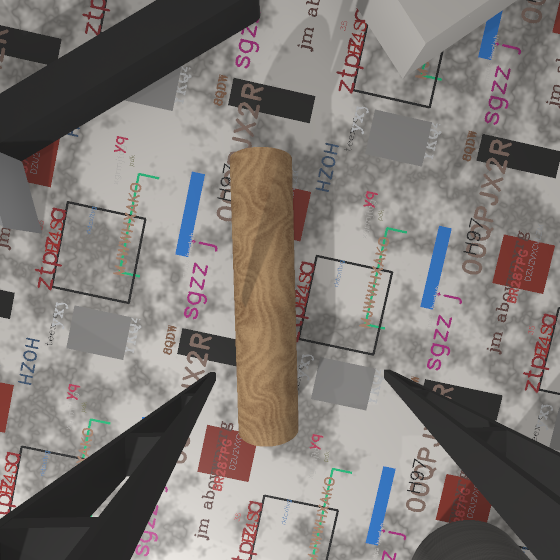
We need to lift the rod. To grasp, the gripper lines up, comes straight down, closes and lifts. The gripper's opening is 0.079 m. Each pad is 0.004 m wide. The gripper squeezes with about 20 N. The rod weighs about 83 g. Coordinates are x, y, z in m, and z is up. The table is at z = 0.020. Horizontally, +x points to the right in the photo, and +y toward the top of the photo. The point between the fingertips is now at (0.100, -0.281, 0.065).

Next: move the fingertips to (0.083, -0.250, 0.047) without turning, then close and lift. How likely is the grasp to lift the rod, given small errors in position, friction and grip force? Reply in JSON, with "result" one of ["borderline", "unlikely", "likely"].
{"result": "borderline"}

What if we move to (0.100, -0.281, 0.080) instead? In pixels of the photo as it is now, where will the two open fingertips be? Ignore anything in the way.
(207, 389) and (397, 386)

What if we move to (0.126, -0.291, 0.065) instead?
(272, 397) and (439, 394)

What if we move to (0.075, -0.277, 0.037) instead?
(181, 351) and (321, 349)
